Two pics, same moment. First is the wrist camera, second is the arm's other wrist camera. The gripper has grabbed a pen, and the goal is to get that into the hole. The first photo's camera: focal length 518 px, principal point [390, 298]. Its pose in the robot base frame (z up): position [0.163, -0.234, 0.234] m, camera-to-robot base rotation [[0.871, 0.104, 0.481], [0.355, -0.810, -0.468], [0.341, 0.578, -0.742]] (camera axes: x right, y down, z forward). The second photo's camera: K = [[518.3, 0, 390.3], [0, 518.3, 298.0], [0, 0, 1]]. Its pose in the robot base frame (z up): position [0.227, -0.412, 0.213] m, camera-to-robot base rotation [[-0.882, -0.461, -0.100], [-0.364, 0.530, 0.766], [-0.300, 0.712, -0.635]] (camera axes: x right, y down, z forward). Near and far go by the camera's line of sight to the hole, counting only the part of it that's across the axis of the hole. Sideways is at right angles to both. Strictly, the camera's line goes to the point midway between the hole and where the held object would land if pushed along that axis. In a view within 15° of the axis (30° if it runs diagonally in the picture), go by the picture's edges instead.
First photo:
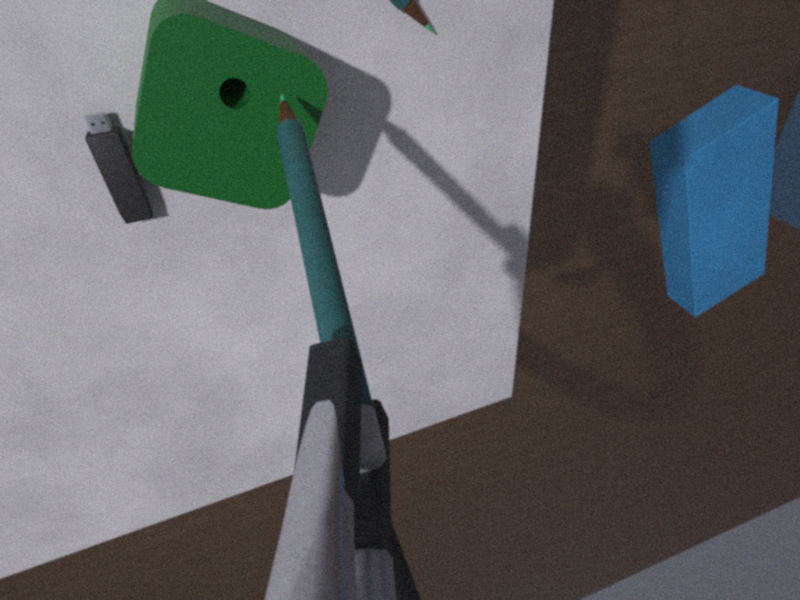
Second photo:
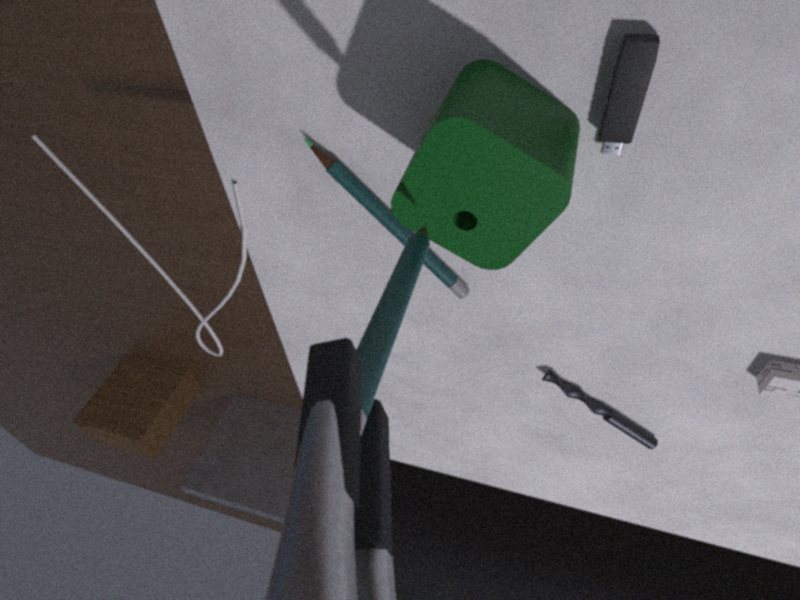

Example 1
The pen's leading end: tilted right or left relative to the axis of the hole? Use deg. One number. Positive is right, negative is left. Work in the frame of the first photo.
+10

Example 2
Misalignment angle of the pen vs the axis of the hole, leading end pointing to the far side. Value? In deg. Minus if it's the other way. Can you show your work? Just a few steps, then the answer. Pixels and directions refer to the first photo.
If it were straight, the pen would be seen about 18° from end-on
It's seen about 35° from end-on
Its back end leans 35 - 18 = 17° to the far side, so its leading end points to the near side
Answer: -17

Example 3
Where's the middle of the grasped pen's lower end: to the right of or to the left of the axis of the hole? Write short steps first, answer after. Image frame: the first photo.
Leading end at [282, 94], hole at [234, 93]
Gap along the axis ≈ 7.2 mm
Pushed straight in, it lands at [278, 88]
Its miss has a component of 40.6 px right
Scale that way ≈ 2.96 px/mm
Offset = 40.6 / 2.96 = 13.7 mm
Answer: right
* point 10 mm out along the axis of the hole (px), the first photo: [238, 102]
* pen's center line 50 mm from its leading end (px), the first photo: [306, 202]
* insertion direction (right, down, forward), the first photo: [-0.34, -0.58, 0.74]
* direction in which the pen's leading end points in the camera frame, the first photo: [-0.25, -0.81, 0.53]
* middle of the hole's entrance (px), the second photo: [465, 220]
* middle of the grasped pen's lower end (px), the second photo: [426, 225]
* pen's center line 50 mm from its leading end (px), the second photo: [402, 281]
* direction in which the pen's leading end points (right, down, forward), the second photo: [0.21, -0.48, 0.85]
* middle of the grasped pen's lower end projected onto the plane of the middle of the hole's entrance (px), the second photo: [430, 214]
